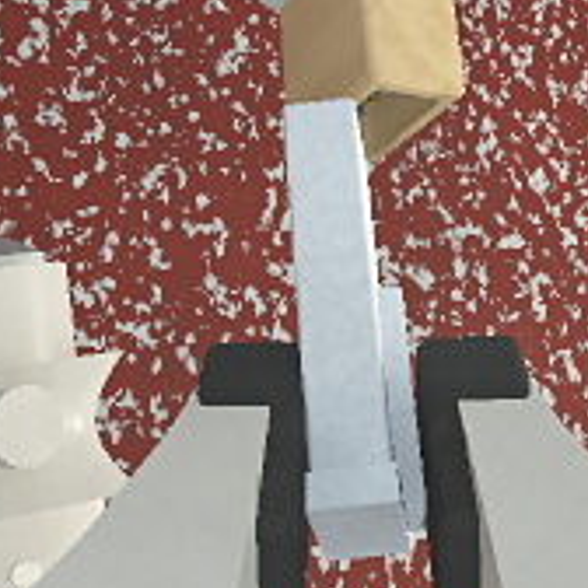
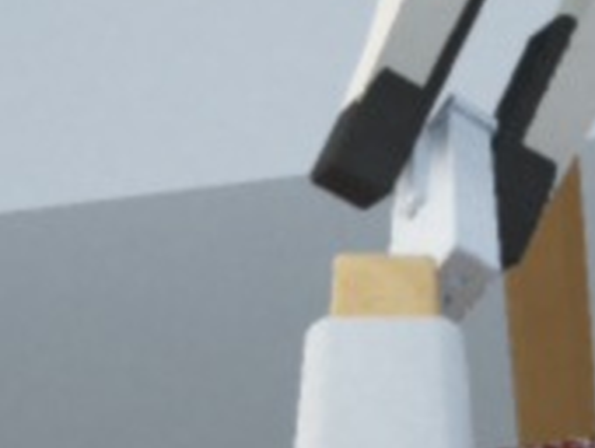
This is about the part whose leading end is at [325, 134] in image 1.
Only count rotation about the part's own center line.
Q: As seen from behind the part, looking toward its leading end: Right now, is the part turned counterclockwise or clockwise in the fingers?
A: Counterclockwise
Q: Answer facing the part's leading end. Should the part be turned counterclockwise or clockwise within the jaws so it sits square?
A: Counterclockwise
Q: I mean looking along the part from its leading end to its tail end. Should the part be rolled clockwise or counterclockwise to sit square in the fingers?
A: Counterclockwise
